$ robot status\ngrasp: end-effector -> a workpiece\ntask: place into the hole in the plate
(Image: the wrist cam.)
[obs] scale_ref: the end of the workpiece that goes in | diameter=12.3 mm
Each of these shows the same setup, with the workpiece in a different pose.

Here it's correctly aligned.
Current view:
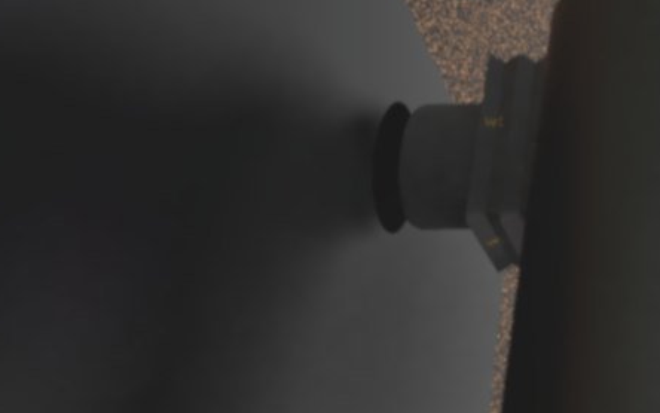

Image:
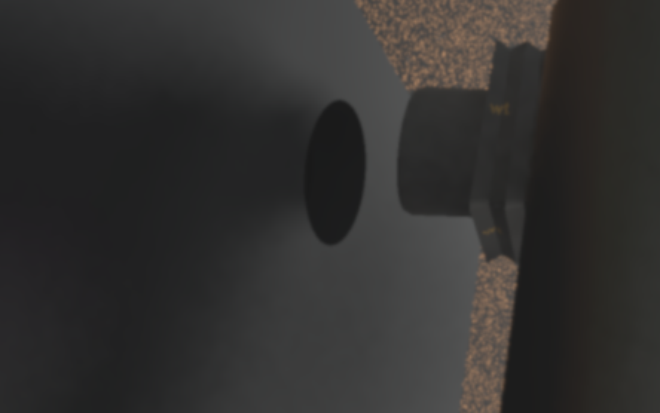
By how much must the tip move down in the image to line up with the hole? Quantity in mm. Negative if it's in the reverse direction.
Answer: 1.9
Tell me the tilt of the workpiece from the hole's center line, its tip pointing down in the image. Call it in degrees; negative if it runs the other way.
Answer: -3
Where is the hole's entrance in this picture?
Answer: (338, 171)

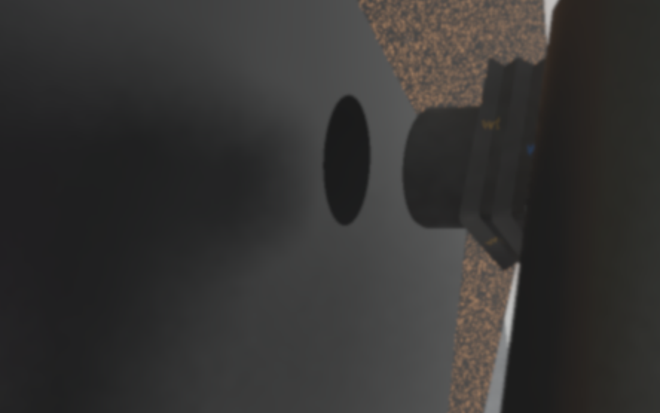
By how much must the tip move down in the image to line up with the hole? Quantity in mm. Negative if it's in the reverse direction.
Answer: -1.1
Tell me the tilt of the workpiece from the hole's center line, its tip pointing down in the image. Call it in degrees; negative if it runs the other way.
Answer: -1
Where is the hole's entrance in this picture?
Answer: (348, 159)

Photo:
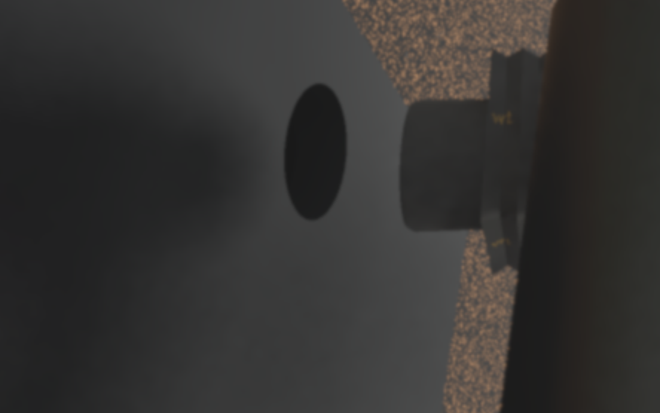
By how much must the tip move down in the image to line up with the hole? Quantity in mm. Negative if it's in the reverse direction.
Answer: -1.4
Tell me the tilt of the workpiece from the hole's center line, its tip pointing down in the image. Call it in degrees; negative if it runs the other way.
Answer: 0
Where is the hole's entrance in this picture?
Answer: (318, 151)

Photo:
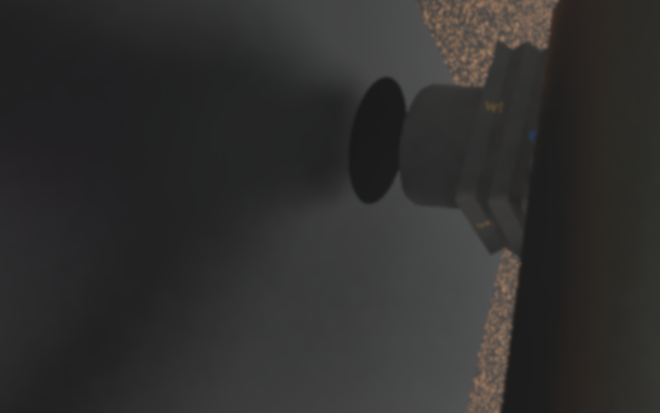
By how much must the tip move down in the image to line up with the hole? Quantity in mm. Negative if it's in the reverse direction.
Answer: 0.0
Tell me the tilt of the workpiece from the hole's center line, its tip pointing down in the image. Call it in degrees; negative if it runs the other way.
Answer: 1
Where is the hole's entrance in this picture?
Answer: (380, 139)

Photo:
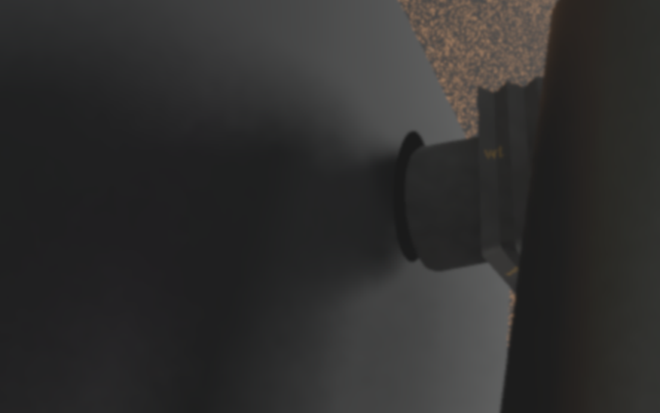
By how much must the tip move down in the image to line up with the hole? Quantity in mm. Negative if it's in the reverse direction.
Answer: -1.4
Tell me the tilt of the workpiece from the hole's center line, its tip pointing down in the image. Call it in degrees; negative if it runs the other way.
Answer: 7
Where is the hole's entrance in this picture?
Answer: (414, 195)

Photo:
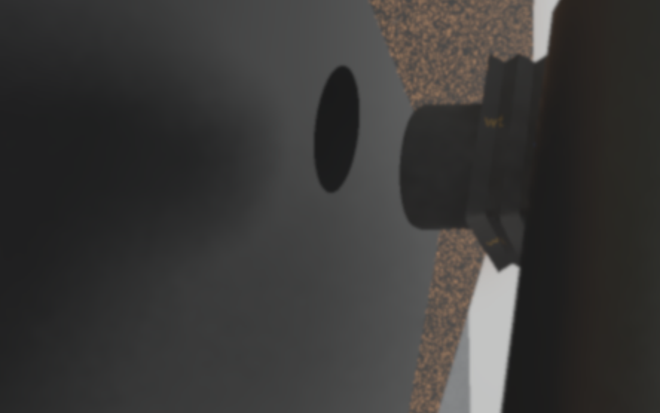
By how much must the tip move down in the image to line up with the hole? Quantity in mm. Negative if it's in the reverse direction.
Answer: -3.4
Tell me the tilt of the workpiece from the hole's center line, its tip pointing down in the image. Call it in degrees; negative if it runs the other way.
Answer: 3
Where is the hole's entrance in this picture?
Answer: (338, 128)

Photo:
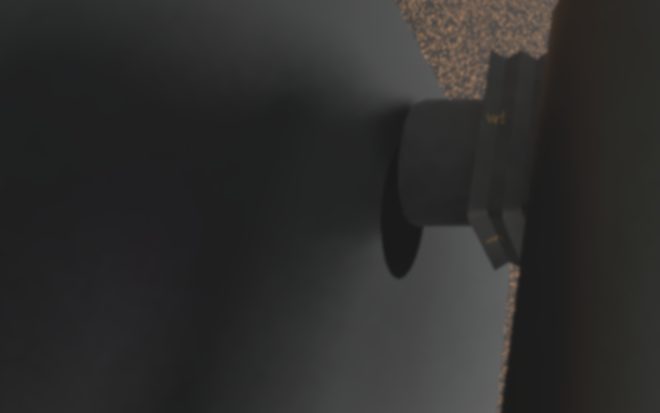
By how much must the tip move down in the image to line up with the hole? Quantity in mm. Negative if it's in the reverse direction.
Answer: 4.3
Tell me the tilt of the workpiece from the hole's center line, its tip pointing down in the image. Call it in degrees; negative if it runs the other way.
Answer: 0
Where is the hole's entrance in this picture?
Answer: (405, 207)
